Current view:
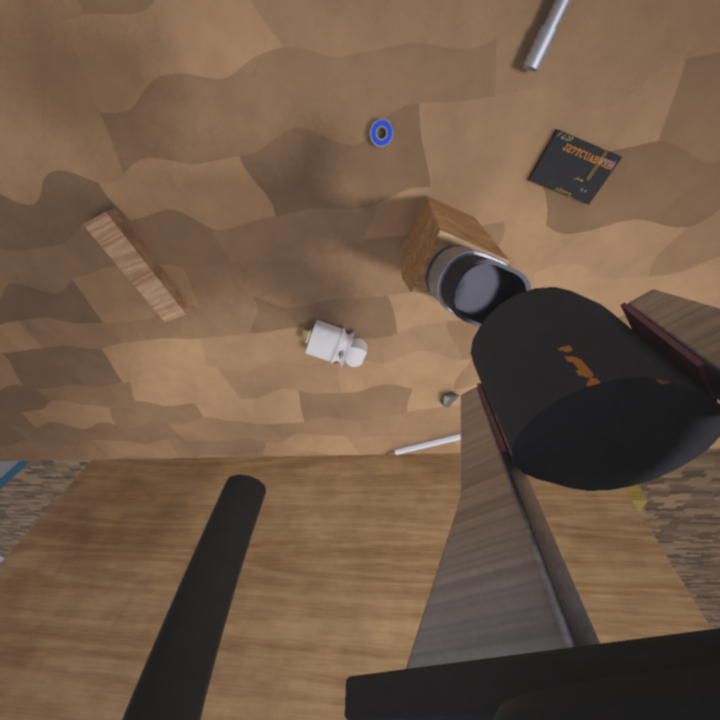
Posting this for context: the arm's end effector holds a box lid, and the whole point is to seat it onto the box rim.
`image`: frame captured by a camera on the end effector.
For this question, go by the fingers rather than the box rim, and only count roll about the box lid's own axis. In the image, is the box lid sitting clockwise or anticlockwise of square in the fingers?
anticlockwise

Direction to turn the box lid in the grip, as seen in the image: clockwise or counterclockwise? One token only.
clockwise

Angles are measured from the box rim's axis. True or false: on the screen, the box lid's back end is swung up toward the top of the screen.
False

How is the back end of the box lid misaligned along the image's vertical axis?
Tilted down

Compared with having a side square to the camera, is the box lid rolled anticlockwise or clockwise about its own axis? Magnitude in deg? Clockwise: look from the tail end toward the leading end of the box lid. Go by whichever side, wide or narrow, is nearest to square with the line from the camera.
25° anticlockwise

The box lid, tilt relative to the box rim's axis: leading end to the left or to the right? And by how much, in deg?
1° right

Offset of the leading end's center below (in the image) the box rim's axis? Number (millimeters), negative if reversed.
3.2

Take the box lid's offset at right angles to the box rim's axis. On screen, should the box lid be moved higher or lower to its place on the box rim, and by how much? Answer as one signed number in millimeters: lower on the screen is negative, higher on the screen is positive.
+3.2 mm
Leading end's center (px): (540, 344)
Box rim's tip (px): (490, 296)
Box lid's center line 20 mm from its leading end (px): (575, 392)
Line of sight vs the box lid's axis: 44°
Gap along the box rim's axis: 45.4 mm
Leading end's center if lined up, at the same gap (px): (549, 334)
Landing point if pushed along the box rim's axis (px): (485, 304)
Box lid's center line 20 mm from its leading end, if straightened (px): (584, 376)
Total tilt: 14°
